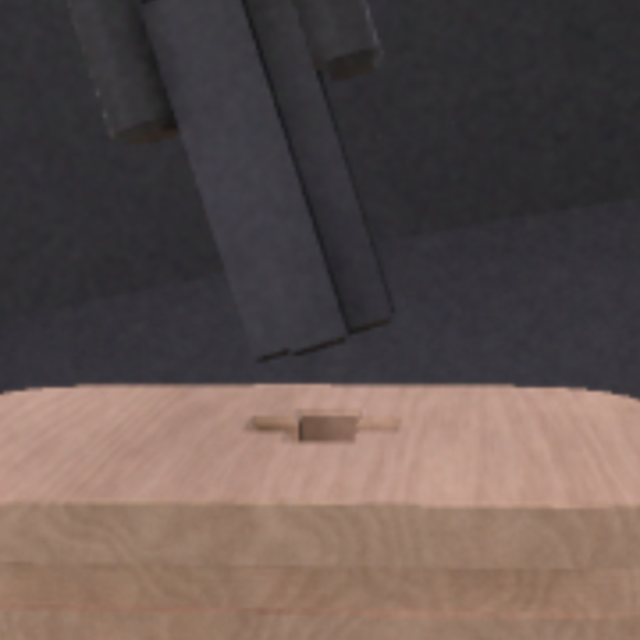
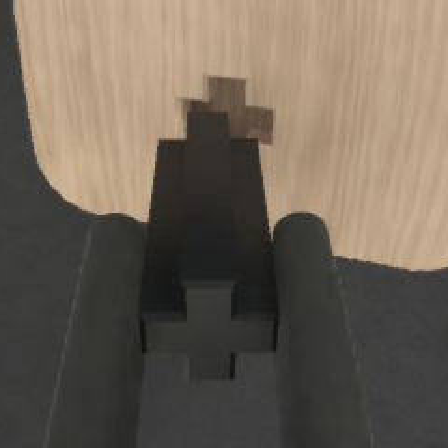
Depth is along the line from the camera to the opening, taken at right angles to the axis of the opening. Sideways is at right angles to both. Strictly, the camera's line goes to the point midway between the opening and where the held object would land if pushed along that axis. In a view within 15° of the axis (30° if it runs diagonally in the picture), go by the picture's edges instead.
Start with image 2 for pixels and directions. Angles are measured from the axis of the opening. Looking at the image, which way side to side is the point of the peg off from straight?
Left

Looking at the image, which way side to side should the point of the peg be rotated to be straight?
Right

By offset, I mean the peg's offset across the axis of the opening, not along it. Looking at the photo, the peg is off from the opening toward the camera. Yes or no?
No

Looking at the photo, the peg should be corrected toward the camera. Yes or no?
Yes
